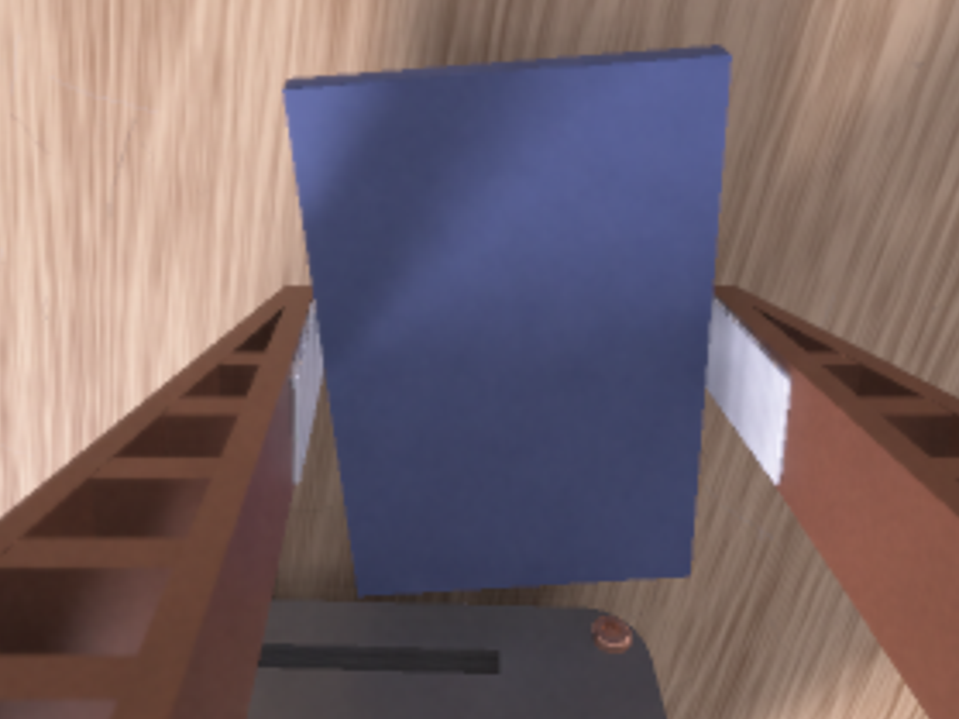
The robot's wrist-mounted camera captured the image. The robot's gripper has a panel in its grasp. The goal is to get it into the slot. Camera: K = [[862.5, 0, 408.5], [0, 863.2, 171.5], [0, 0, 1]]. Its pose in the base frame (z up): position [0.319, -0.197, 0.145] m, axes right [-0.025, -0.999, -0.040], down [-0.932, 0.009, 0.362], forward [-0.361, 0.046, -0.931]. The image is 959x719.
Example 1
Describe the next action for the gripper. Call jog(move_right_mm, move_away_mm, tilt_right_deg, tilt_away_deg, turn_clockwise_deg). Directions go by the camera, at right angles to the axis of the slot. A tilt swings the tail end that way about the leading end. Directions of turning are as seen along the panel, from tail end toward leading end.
jog(-30.5, -9.9, 4, 4, 2)

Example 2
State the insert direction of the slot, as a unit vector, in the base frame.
[-1.00, 0.01, 0.00]

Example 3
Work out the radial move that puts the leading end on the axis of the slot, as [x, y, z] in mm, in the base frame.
[0.4, 30.2, 10.7]

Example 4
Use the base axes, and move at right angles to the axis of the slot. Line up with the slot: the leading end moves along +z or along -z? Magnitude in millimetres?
+z, 10.7 mm
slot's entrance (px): (325, 657)
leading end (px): (521, 577)
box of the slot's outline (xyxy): [149, 640, 500, 674]
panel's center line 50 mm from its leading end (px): (512, 314)
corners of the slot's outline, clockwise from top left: (158, 640), (499, 649), (500, 674), (149, 664)
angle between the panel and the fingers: 78°
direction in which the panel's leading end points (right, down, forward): [0.08, 0.90, 0.42]
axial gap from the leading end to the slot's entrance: 5.5 mm
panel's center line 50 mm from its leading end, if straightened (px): (535, 301)
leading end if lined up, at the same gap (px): (324, 629)
